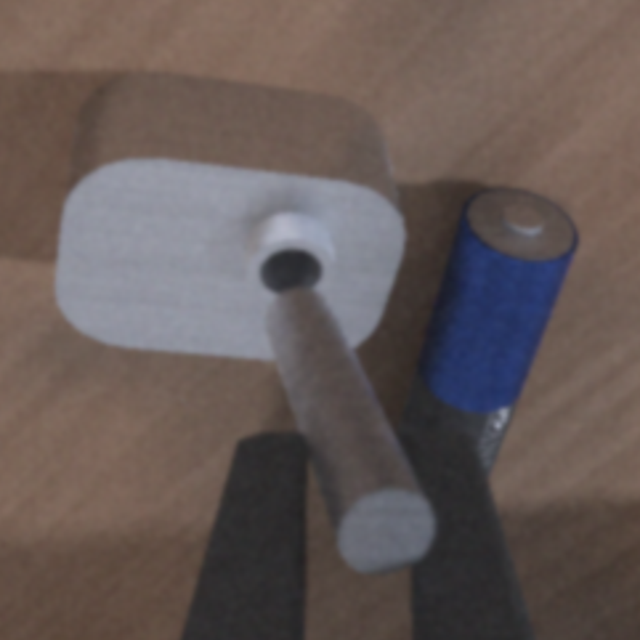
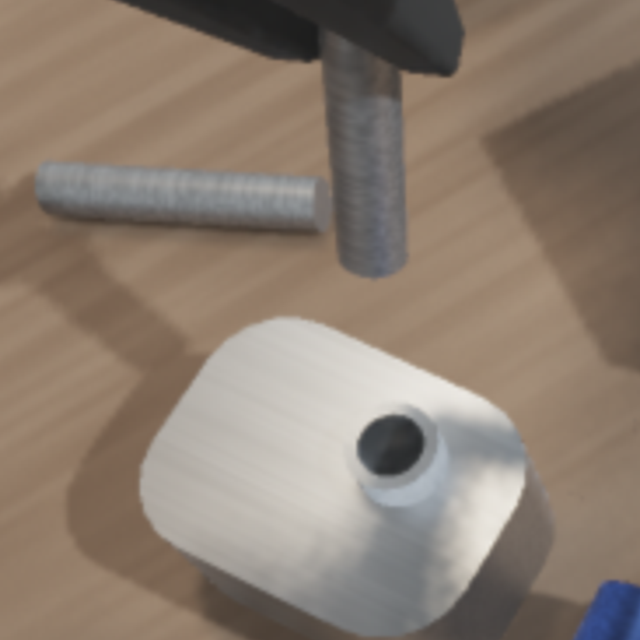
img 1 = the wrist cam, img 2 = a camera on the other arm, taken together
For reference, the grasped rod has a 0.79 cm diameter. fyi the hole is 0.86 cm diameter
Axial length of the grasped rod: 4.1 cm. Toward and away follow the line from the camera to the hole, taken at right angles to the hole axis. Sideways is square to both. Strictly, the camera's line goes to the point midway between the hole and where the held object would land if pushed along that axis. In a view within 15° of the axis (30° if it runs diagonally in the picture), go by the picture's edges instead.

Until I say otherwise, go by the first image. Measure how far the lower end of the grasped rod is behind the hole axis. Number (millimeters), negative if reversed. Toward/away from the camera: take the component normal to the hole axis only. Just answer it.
-14

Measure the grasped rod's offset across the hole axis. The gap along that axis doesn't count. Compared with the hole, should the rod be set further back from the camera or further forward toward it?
Further back

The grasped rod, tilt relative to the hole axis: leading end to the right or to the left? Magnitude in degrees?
7° left

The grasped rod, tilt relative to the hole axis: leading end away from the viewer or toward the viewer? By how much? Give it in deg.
20° away

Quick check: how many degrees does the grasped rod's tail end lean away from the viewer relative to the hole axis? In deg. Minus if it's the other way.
-20
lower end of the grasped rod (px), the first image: (299, 320)
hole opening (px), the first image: (291, 272)
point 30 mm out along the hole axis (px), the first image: (307, 449)
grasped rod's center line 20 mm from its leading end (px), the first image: (334, 405)
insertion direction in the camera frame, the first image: [-0.10, -0.62, 0.78]
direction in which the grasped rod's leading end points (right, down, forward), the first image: [-0.21, -0.31, 0.93]
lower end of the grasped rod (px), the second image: (372, 254)
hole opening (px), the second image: (390, 445)
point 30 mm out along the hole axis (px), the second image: (314, 327)
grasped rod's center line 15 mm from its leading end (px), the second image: (366, 147)
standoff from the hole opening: 23 mm
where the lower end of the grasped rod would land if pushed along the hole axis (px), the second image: (423, 349)
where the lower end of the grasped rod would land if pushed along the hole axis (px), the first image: (287, 193)

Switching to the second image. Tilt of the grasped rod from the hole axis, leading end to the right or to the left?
left

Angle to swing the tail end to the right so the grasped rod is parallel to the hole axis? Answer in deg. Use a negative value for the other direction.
-19

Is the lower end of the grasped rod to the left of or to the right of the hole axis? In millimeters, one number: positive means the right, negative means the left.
+10

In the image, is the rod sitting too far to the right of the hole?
Yes
